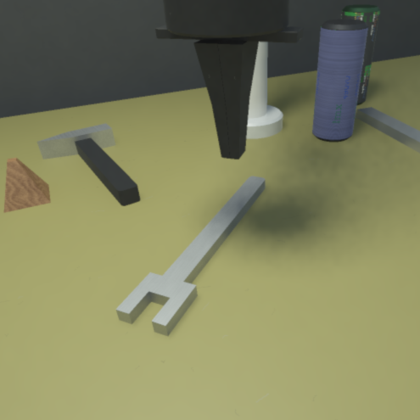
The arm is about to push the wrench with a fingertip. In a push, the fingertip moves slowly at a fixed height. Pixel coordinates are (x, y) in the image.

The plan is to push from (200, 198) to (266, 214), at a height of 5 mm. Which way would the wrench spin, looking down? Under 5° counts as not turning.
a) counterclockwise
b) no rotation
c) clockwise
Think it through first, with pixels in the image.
In the image, it goes mostly right.
The center of mass is at (208, 242).
The push's line passes above the center of mass.
Pushing right, above the center of mass, turns it clockwise.
Answer: c
